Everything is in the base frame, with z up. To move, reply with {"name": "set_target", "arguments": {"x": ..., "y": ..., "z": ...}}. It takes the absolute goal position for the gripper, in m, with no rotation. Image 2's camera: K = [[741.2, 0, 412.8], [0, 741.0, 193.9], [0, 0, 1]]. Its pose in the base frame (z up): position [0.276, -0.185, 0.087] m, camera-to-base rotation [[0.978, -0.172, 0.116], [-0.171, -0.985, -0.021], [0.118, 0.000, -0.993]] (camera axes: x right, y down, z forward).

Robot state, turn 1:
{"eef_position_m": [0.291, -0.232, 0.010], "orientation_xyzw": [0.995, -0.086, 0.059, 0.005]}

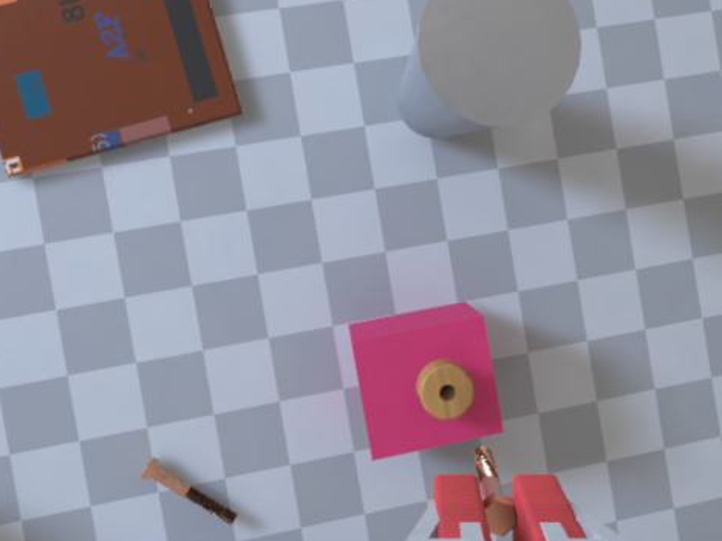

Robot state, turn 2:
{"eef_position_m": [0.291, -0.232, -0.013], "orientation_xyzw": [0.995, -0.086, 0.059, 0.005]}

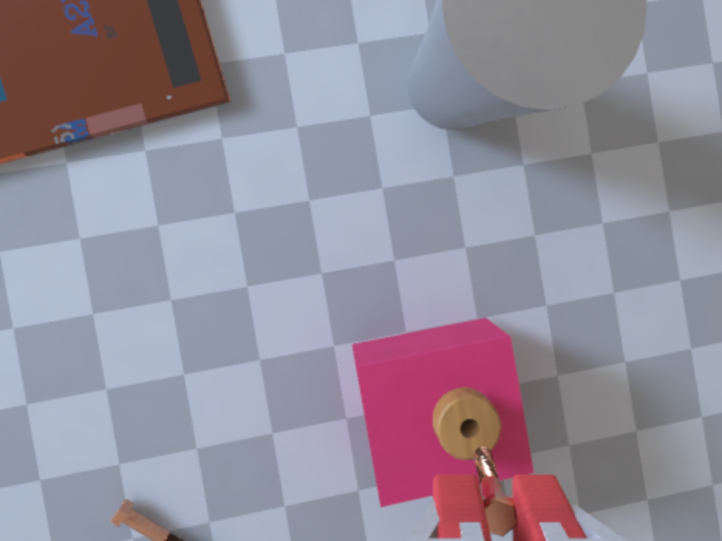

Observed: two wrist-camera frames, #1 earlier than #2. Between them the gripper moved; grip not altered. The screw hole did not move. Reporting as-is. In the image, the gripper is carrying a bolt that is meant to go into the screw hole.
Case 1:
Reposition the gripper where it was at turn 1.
{"name": "set_target", "arguments": {"x": 0.291, "y": -0.232, "z": 0.010}}
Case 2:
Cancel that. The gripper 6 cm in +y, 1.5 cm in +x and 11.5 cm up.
{"name": "set_target", "arguments": {"x": 0.306, "y": -0.172, "z": 0.102}}
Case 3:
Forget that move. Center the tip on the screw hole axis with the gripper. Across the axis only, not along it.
{"name": "set_target", "arguments": {"x": 0.291, "y": -0.230, "z": -0.013}}
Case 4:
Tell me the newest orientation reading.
[0.995, -0.086, 0.059, 0.005]
